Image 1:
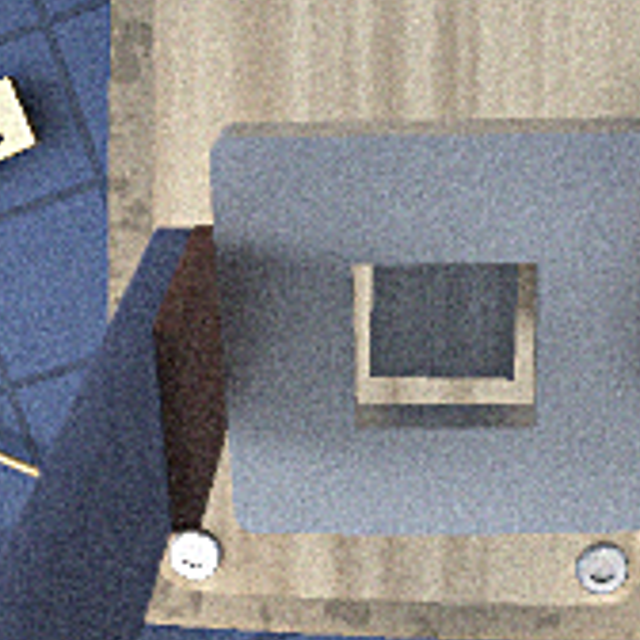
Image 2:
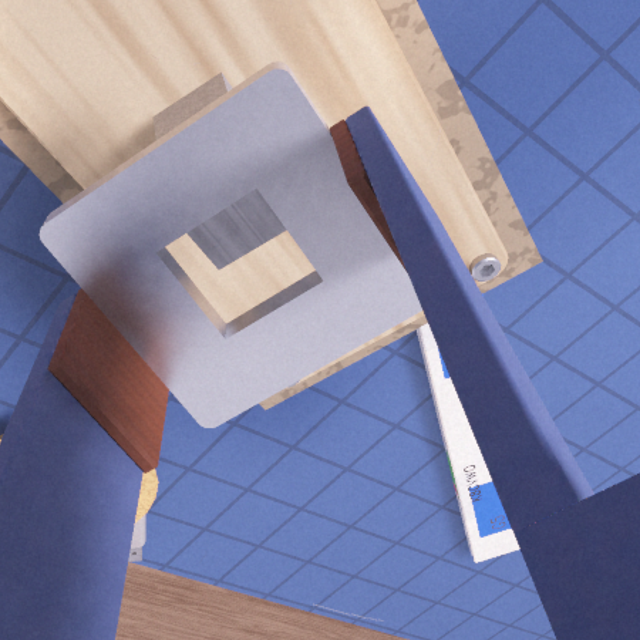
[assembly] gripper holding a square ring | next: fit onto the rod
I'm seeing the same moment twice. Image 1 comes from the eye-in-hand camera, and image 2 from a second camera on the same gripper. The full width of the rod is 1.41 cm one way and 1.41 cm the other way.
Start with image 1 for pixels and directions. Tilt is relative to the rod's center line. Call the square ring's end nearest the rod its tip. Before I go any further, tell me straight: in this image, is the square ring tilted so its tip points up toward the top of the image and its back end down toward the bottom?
Yes
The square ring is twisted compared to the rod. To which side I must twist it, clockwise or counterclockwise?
Clockwise
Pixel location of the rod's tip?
(443,306)
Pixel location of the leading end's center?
(444,325)
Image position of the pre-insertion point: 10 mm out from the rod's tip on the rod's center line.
(443,325)
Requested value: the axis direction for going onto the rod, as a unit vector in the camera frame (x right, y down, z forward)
[0.12, -0.05, 0.99]
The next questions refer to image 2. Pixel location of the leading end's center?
(240,253)
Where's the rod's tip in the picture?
(233,217)
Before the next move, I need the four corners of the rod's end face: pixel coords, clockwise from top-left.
(166,210), (248,159), (296,224), (218,270)
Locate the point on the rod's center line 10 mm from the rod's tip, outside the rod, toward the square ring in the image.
(243,258)
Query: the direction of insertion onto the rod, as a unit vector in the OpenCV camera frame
[-0.16, -0.61, 0.77]
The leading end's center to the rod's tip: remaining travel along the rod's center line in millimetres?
8.8 mm
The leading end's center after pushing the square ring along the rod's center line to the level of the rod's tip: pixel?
(231,217)
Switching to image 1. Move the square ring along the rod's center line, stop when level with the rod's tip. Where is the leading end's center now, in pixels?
(445,309)
